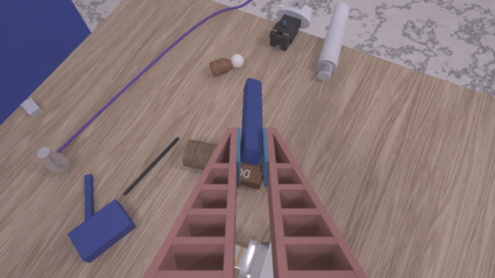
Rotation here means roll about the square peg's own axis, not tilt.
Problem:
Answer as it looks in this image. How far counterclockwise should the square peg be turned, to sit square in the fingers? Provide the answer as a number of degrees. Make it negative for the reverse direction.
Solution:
18.3
